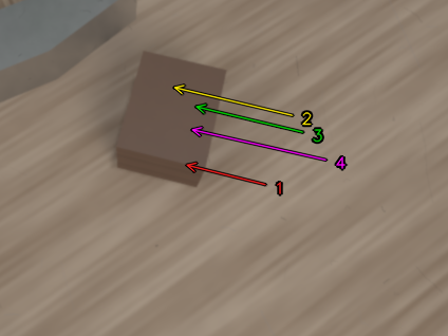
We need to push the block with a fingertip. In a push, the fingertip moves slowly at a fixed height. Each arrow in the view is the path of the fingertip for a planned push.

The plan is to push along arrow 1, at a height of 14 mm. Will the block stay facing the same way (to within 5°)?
No
